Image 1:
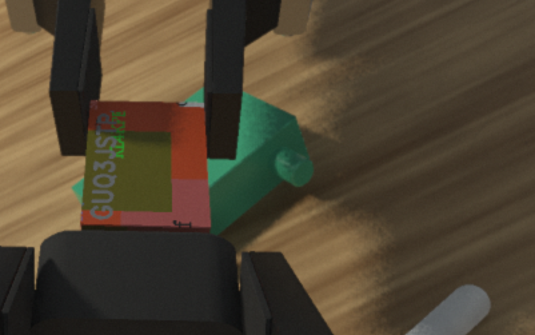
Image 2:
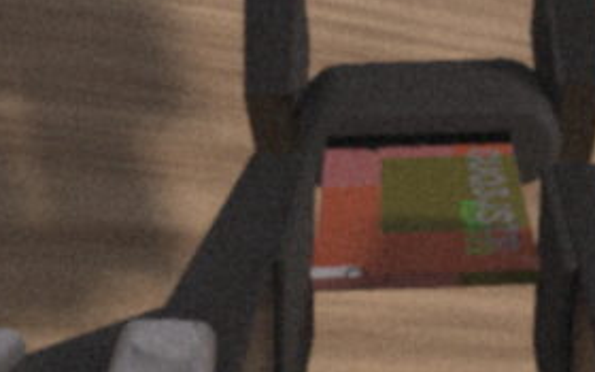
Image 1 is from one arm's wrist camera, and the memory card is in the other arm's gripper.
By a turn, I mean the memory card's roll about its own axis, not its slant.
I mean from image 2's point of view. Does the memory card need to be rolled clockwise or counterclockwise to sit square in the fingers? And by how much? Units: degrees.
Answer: clockwise, 3 degrees
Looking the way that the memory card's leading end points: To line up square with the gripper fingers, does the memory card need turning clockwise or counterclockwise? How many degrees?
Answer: clockwise, 3 degrees
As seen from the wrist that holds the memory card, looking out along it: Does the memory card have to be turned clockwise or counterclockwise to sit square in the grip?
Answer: clockwise
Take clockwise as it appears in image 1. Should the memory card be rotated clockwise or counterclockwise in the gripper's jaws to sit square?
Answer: counterclockwise
